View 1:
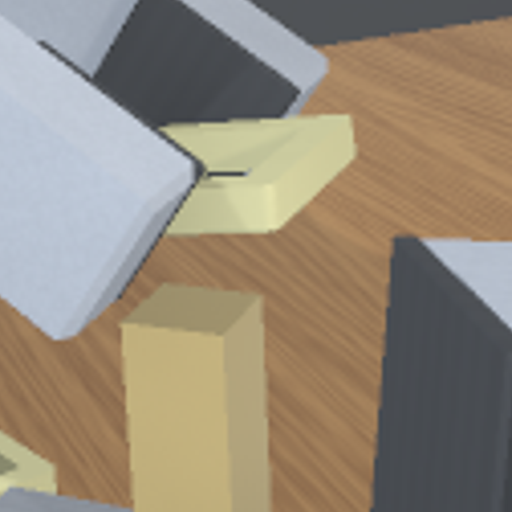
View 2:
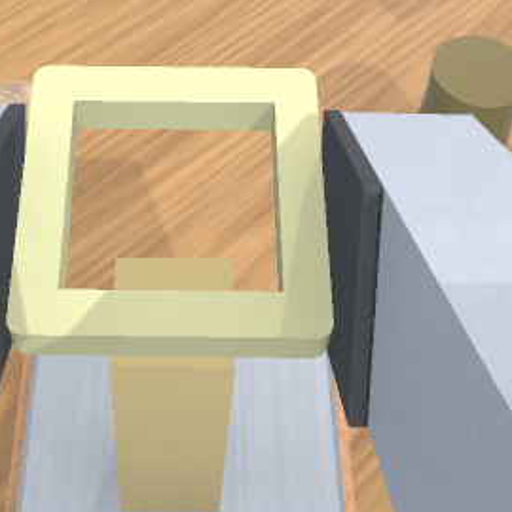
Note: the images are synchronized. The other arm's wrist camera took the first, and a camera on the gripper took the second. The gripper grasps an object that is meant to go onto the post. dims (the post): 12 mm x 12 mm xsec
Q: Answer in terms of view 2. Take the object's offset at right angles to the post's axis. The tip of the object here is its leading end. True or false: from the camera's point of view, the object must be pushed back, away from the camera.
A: False
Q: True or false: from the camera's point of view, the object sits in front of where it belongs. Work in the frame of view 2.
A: False
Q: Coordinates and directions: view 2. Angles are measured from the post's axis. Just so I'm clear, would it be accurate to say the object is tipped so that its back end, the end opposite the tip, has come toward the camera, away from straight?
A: Yes
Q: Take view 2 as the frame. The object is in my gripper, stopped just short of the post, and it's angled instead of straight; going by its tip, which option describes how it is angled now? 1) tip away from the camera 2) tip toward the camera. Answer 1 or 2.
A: 1
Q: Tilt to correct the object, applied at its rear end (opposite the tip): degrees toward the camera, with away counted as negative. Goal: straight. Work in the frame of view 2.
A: -7°
